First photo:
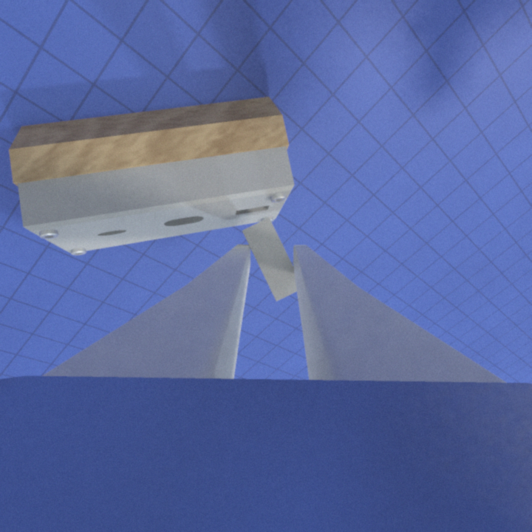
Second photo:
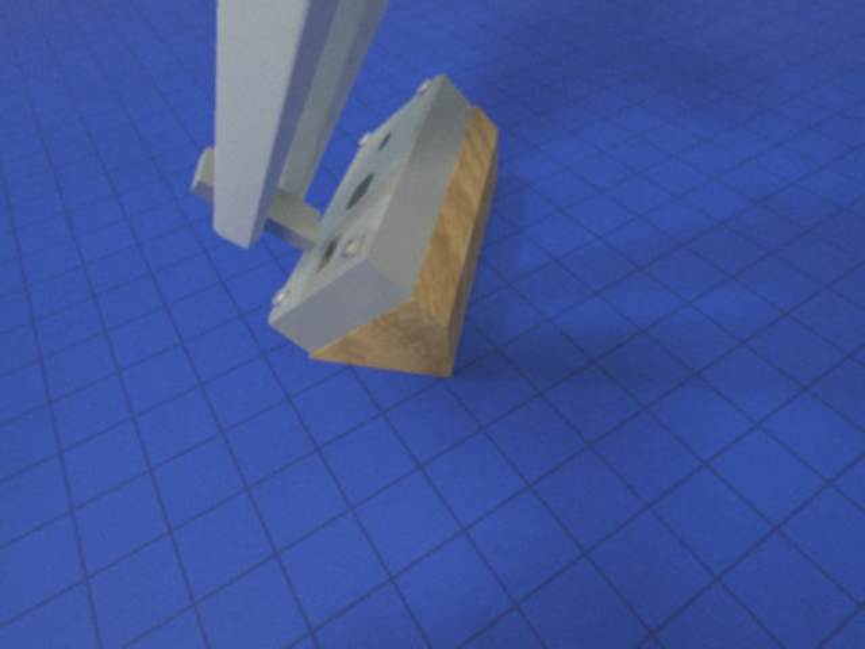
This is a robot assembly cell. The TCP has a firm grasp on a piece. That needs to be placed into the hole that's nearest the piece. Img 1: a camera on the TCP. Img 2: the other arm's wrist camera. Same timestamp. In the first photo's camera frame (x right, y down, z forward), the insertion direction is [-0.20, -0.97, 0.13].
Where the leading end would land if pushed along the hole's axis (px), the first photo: (252, 209)
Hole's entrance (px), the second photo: (329, 252)
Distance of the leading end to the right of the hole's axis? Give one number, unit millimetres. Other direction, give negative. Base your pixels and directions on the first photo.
0.2
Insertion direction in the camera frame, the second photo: [0.69, 0.58, 0.44]
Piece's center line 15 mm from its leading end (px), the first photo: (272, 259)
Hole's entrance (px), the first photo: (252, 210)
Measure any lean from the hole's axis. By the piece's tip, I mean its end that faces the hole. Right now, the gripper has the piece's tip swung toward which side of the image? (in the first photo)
Left
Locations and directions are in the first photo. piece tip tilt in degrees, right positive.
-14
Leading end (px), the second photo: (314, 232)
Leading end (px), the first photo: (255, 225)
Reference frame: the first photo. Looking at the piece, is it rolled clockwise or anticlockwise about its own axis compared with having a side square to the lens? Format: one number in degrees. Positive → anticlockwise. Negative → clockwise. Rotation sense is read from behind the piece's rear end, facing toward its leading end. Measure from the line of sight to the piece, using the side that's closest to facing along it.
-4
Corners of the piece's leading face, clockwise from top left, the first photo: (242, 230), (269, 217), (269, 219), (242, 232)
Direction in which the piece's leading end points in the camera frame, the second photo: [0.72, 0.37, 0.59]
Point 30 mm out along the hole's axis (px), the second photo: (231, 170)
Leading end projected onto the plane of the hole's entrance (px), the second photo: (334, 248)
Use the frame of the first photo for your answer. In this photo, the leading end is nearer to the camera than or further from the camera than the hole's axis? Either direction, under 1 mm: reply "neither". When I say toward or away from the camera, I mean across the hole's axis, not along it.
Nearer
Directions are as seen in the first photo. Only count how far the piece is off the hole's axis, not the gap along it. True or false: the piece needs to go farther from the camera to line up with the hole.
True
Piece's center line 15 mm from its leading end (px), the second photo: (260, 202)
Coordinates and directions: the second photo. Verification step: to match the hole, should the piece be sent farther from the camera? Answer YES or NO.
YES
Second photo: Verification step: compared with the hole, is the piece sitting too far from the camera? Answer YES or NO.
NO
